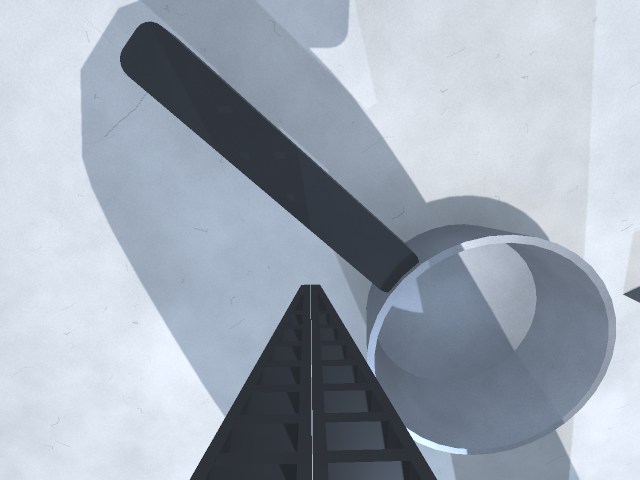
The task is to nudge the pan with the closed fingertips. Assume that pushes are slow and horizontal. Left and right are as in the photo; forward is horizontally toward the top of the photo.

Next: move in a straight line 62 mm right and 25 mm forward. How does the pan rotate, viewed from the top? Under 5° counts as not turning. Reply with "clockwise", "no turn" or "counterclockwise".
clockwise
